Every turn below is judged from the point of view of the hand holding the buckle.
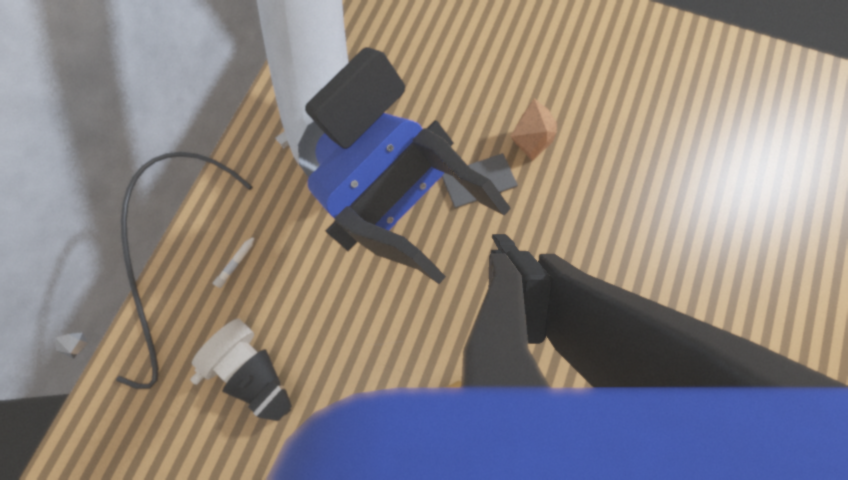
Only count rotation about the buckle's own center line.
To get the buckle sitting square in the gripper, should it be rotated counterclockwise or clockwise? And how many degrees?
3 degrees counterclockwise
